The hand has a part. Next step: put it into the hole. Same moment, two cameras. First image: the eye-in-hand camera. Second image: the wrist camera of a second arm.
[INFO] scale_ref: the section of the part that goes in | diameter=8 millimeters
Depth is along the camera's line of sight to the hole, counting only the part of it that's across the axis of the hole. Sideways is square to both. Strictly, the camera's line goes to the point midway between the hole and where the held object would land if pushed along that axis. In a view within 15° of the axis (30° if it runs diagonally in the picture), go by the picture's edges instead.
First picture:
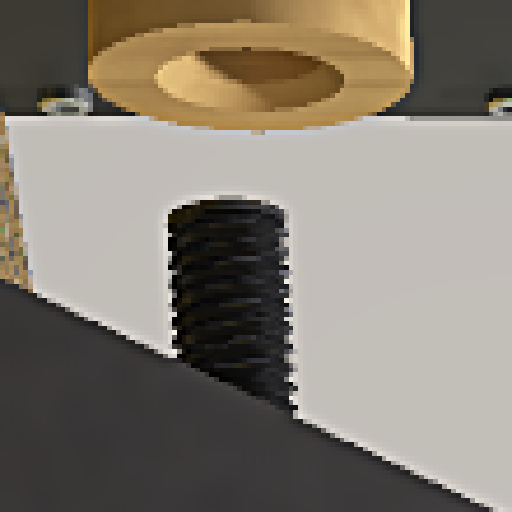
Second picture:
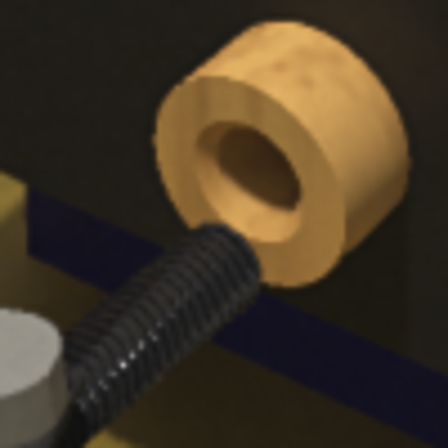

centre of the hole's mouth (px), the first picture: (251, 80)
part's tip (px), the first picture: (226, 215)
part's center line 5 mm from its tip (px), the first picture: (230, 291)
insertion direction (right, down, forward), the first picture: [-0.02, -0.99, 0.10]
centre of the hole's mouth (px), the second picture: (248, 181)
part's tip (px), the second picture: (227, 261)
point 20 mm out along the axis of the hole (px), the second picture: (101, 310)
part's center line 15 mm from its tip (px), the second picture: (112, 357)
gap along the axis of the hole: 8 mm
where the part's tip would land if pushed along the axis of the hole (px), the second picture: (281, 212)
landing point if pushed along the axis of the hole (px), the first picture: (225, 98)

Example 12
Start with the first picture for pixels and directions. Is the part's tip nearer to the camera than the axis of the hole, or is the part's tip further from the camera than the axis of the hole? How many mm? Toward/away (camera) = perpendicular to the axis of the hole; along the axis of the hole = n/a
further, 4 mm

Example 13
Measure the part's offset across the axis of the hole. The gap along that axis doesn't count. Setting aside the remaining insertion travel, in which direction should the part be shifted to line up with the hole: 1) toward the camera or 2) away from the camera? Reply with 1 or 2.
1

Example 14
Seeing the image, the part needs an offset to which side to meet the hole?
The right

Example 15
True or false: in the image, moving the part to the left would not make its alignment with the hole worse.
False

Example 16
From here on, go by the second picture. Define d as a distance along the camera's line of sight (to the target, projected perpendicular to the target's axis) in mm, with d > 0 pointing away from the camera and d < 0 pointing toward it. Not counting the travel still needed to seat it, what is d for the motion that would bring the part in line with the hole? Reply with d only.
1

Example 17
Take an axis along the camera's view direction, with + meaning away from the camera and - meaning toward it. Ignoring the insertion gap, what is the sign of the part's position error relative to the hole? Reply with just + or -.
-

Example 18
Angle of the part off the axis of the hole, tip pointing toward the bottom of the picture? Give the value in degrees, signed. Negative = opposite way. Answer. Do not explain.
+2

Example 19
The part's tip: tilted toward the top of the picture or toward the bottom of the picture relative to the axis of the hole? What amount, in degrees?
down, 2 deg
